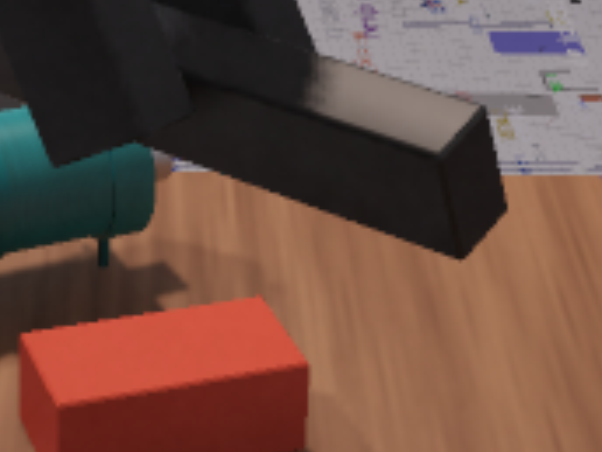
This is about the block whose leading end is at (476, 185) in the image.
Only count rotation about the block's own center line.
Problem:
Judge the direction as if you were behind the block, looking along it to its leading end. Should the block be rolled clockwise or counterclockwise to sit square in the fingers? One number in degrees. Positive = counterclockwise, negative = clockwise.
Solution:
20

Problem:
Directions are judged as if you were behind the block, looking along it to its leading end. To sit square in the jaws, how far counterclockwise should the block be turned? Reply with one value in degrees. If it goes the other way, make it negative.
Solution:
20

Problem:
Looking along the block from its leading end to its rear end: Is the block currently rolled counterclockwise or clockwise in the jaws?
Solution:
Counterclockwise

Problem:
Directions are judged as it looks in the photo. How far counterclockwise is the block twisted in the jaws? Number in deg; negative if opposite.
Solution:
20
